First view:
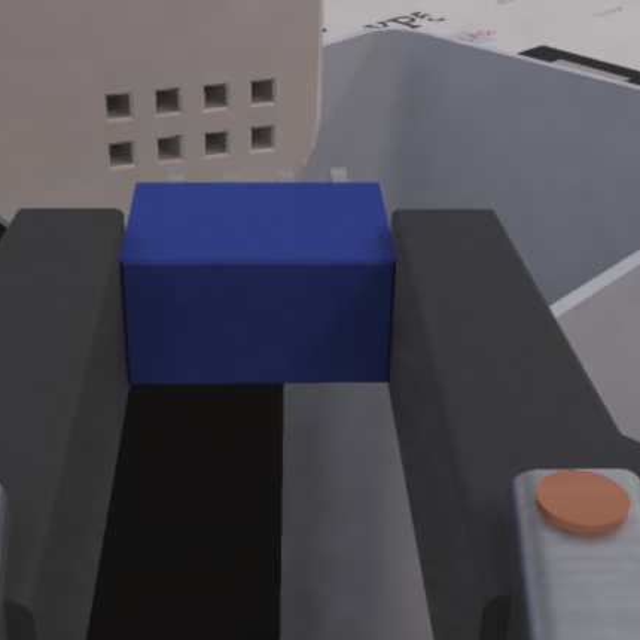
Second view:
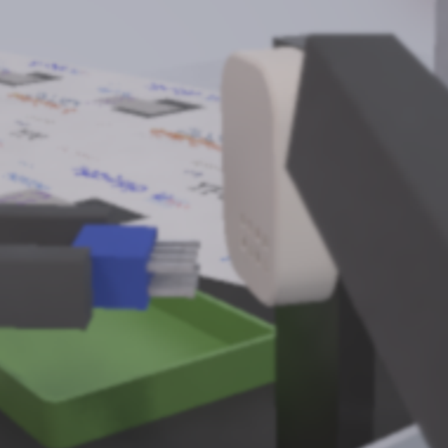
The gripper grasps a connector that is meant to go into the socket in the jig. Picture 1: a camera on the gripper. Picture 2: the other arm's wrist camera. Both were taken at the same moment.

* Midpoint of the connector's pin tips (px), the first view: [258, 199]
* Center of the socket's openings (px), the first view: [192, 123]
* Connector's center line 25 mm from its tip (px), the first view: [258, 321]
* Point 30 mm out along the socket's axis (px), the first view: [297, 241]
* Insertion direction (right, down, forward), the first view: [-0.37, -0.48, 0.79]
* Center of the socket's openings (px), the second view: [253, 242]
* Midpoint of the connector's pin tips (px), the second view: [197, 267]
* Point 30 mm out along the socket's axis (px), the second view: [112, 255]
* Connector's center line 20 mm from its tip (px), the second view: [101, 265]
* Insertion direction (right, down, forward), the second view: [0.99, -0.09, 0.08]
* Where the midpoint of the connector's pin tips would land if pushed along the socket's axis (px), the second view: [257, 261]
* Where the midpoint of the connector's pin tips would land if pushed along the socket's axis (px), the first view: [217, 152]

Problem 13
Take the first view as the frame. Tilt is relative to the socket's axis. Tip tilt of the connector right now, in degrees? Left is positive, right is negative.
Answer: -19°

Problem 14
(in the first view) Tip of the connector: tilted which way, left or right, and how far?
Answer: 19° to the right

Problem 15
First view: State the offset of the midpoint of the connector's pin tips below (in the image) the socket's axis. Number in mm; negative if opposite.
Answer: +3.5

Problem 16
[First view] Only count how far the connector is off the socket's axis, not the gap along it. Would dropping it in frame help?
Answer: No

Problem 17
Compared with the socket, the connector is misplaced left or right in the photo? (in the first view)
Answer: Right

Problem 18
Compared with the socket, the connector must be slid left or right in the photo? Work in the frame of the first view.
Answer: Left

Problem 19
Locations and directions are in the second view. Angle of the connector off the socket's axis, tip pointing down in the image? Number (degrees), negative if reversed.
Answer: +7

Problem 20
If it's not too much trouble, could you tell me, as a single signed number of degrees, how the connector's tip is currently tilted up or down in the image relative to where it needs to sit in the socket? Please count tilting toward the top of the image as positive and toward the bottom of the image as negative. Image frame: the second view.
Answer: -7°
